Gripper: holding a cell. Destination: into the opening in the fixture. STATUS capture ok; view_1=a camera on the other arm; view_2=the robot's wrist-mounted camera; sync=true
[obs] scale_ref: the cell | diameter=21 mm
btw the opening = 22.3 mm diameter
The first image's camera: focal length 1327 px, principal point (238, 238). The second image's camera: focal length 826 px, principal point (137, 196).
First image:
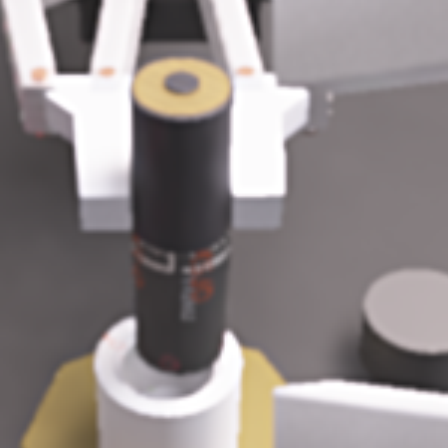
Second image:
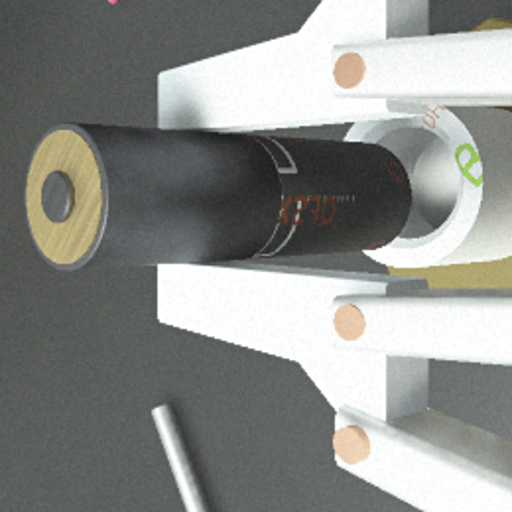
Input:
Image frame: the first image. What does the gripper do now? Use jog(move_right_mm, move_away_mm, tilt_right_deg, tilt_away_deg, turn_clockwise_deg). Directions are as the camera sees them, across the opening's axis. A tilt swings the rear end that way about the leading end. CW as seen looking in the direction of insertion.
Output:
jog(-2.9, 2.7, 0, 0, 0)

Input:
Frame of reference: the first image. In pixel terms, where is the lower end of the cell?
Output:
(180, 343)

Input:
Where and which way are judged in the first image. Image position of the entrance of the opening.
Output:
(168, 360)

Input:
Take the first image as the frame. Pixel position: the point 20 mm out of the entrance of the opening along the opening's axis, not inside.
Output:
(167, 297)

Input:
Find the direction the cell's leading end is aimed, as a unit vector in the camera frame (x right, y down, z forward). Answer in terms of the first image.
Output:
[-0.03, 0.76, 0.65]

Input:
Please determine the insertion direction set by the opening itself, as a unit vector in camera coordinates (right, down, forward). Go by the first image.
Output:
[-0.03, 0.76, 0.65]

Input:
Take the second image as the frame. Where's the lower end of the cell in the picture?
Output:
(364, 196)

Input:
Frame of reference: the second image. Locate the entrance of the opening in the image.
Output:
(401, 182)

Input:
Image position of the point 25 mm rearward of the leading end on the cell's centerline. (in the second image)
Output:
(277, 196)

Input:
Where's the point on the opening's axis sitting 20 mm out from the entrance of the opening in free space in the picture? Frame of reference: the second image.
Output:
(338, 181)

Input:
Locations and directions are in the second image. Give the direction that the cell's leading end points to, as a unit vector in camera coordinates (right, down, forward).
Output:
[0.78, 0.00, 0.63]

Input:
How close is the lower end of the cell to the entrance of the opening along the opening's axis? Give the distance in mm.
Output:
8 mm

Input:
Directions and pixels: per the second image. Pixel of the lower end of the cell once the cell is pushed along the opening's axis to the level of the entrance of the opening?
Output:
(389, 196)

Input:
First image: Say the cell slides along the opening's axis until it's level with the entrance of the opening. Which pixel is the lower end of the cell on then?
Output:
(180, 368)
